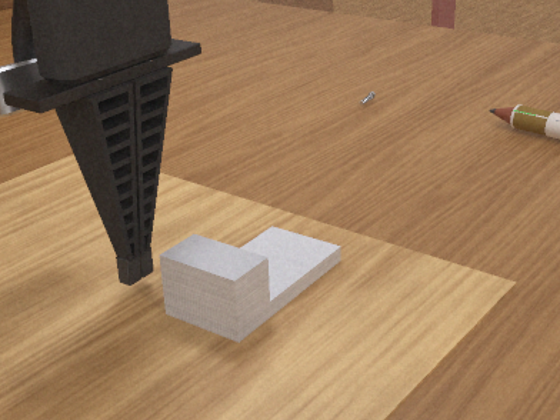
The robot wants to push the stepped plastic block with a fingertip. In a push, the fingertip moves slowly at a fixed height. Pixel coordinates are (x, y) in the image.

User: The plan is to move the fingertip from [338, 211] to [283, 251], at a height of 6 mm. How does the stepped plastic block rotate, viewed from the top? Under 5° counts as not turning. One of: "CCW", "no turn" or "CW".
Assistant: no turn
